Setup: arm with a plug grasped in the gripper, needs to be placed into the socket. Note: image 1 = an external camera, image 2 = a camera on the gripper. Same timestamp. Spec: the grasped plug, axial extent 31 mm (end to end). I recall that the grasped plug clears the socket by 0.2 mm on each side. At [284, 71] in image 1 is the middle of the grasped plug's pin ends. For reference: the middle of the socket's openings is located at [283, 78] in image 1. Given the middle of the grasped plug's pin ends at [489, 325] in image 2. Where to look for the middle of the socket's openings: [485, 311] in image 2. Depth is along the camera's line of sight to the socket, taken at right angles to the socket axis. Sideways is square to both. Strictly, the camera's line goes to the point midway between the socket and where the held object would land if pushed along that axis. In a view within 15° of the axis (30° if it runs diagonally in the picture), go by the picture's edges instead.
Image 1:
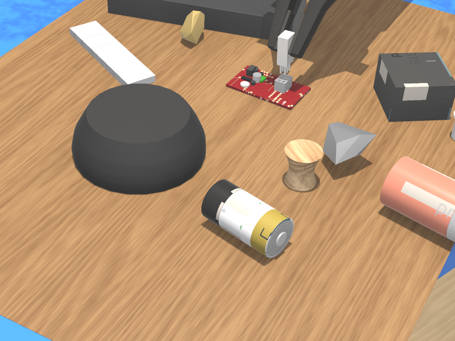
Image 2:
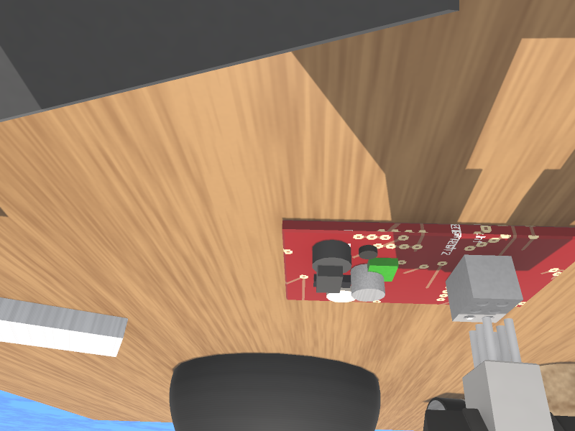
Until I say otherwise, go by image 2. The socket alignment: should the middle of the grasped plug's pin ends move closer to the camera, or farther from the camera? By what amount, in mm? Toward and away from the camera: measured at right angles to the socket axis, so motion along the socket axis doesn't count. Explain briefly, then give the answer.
Image 2: tip at [489, 325], socket at [485, 311]
Image 1: tip at [284, 71], socket at [283, 78]
Let g be the gap along the axis, d the offset away from image 2's camera, and s the offset to the right in image 2
s ≈ 0.2 mm
In image 2 it looks 2.5 mm out along the axis: 0.94 g + 0.33 d = 2.5
In image 1 it looks 5.0 mm out along the axis: 0.84 g - 0.54 d - 0.01 s = 5.0
Solving: g = 3.8 mm, d = -3.3 mm
So: farther, 3.3 mm

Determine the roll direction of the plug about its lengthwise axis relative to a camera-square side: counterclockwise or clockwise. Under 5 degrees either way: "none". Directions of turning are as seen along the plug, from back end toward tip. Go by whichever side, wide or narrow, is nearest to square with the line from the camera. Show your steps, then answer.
Across its tip, its midline runs from [476, 324] to [503, 326]
Square to the camera, that would run from [476, 326] to [504, 325]
So it's rolled about 22° clockwise
So: clockwise

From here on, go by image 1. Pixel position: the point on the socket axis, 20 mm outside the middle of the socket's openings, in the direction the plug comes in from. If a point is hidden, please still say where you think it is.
[286, 54]

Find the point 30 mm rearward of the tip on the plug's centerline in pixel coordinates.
[286, 35]

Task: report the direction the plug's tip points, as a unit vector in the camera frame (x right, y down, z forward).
[0.00, 0.79, 0.61]

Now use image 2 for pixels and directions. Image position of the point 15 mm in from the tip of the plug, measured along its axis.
[506, 421]

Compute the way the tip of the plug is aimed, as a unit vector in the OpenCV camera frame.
[0.09, -0.83, 0.55]

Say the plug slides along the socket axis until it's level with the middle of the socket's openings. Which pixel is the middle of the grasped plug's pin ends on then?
[485, 304]

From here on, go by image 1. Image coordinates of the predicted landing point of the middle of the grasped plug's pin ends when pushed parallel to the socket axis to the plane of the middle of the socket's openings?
[284, 76]

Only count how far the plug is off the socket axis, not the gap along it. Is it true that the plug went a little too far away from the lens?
Yes

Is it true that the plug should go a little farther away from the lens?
No
